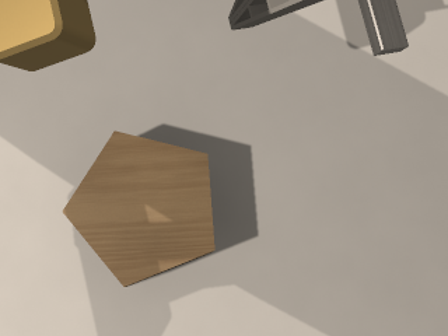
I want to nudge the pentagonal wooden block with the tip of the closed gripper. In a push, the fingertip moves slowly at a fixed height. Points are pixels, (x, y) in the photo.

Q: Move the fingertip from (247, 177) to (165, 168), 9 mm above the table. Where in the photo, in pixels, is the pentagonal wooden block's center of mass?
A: (145, 209)

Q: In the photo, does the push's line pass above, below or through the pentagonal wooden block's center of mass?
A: Above it

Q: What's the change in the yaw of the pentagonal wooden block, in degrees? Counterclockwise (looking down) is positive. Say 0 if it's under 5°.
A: 24
